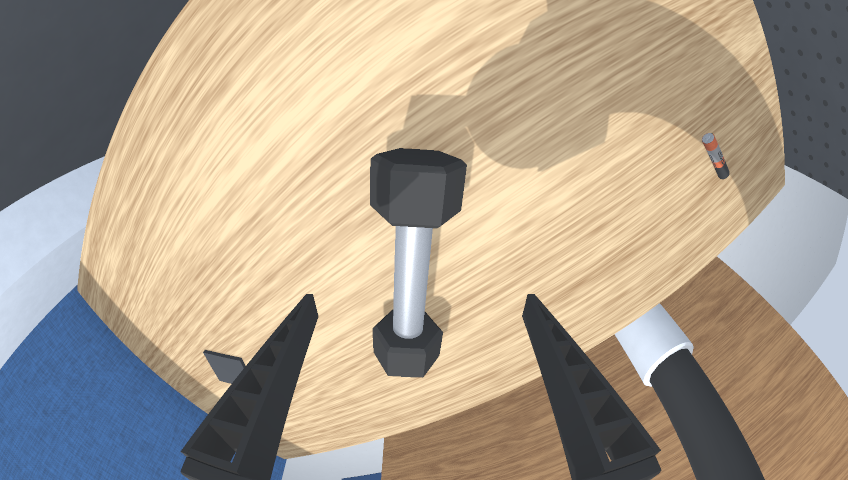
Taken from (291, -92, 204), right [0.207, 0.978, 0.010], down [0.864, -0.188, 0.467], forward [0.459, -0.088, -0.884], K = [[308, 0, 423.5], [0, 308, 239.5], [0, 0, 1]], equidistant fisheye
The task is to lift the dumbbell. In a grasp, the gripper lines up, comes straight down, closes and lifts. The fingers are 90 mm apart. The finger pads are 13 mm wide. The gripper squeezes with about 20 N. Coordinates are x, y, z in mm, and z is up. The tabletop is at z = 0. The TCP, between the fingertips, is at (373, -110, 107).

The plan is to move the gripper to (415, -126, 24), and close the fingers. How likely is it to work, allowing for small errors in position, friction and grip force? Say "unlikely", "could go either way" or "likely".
could go either way
